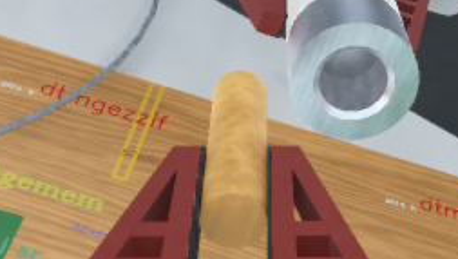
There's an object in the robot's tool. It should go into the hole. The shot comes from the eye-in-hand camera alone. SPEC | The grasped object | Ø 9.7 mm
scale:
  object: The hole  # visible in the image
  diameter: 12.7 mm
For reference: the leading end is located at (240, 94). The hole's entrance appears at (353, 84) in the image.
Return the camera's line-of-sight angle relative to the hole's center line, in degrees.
28°
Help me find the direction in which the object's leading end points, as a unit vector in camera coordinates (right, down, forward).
[-0.02, -0.57, 0.82]
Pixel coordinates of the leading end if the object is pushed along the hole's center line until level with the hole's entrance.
(240, 94)
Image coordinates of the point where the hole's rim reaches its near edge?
(353, 51)
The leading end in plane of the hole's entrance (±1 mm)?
Yes
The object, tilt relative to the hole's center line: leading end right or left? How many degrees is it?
0°
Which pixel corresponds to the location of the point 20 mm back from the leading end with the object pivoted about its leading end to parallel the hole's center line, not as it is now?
(237, 152)
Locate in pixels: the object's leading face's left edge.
(213, 96)
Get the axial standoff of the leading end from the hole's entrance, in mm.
0.2 mm
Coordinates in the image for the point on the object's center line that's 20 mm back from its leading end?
(237, 152)
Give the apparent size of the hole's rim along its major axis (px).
70 px
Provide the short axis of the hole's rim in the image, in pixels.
62 px
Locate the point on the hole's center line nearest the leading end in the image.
(353, 84)
